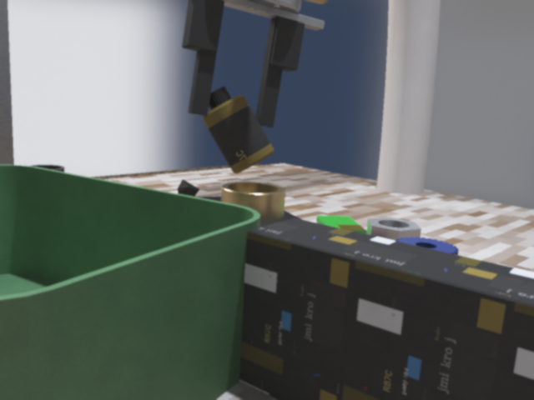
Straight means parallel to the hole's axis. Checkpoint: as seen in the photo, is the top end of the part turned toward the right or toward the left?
left
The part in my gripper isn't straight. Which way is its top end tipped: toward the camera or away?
Away from the camera.
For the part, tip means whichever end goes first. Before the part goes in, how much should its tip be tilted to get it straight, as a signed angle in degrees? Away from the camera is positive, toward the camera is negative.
+4°
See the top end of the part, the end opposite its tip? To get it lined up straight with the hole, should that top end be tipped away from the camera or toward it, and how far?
Toward the camera, 4 degrees.
